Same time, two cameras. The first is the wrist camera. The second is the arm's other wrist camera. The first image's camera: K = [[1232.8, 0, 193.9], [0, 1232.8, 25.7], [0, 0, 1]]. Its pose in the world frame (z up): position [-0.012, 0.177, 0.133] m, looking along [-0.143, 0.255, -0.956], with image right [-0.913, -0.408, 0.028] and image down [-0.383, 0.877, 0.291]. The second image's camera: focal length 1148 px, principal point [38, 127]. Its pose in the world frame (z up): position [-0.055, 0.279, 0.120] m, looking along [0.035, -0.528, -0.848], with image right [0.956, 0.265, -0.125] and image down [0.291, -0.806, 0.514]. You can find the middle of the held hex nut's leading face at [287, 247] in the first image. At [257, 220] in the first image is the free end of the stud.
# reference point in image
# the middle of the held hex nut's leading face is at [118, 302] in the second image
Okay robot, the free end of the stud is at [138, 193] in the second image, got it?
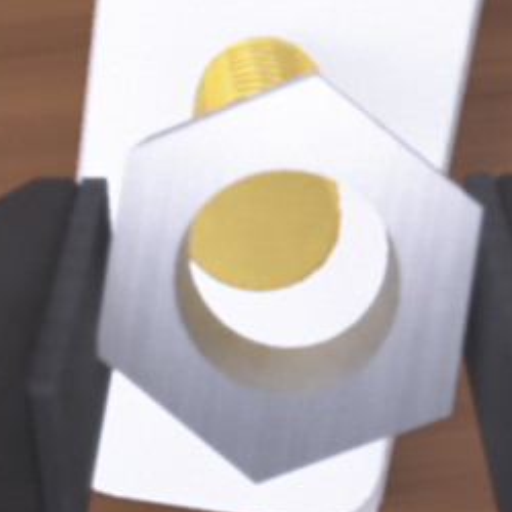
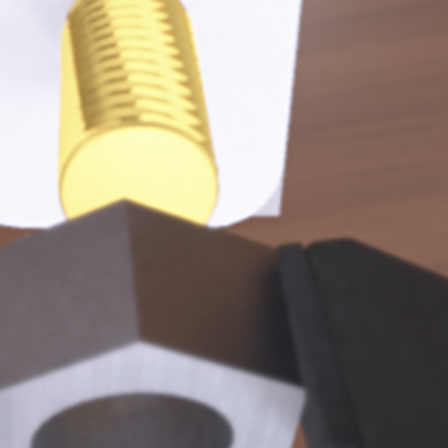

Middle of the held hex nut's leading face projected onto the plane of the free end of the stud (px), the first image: [286, 189]
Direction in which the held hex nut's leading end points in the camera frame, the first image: [0.08, 0.00, 1.00]
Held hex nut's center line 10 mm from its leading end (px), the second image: [128, 404]
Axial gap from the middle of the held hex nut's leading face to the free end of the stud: 11.7 mm
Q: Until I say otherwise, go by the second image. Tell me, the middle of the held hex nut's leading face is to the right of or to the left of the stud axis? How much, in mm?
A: Left, 2.4 mm
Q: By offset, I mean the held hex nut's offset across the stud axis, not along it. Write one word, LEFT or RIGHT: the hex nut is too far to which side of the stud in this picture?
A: LEFT
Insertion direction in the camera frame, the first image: [0.06, -0.28, 0.96]
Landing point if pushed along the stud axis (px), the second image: [115, 223]
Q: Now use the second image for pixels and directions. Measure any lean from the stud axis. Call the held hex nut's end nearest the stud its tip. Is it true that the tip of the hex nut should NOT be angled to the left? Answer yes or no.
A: yes
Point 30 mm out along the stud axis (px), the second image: [155, 428]
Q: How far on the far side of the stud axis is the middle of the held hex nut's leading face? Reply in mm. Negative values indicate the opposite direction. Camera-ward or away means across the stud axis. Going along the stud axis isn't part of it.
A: 3.3
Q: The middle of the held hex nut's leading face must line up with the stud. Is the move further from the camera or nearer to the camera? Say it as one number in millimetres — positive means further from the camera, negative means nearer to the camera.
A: -3.3
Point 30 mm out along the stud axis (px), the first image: [251, 407]
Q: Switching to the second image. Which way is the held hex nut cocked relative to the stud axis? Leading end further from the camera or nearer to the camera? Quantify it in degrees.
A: Nearer, 16 deg
